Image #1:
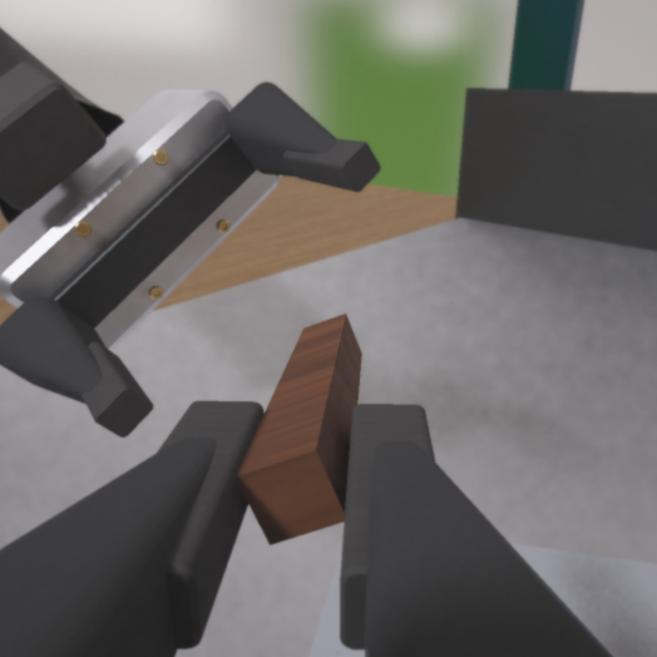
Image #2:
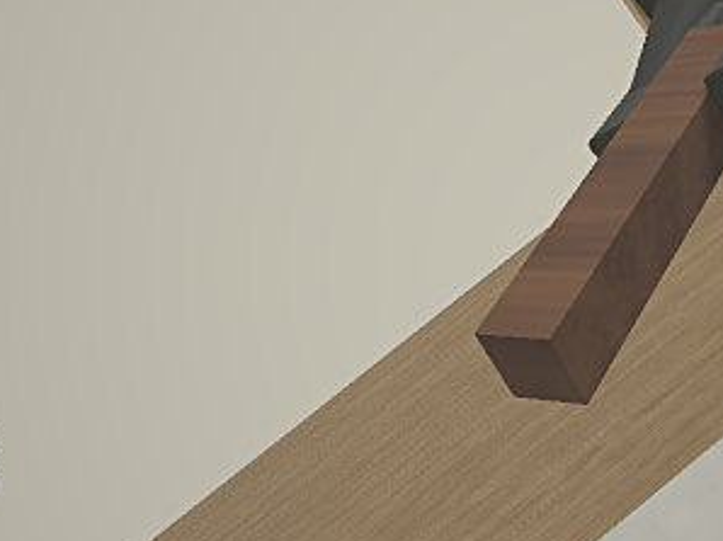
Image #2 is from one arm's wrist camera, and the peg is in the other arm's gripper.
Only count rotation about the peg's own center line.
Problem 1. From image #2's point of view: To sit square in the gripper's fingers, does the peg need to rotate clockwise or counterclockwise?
Counterclockwise

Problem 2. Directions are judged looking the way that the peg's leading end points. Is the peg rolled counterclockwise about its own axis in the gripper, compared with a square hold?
Yes

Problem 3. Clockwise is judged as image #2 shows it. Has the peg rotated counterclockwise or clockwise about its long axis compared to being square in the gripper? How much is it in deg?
Clockwise, 22°
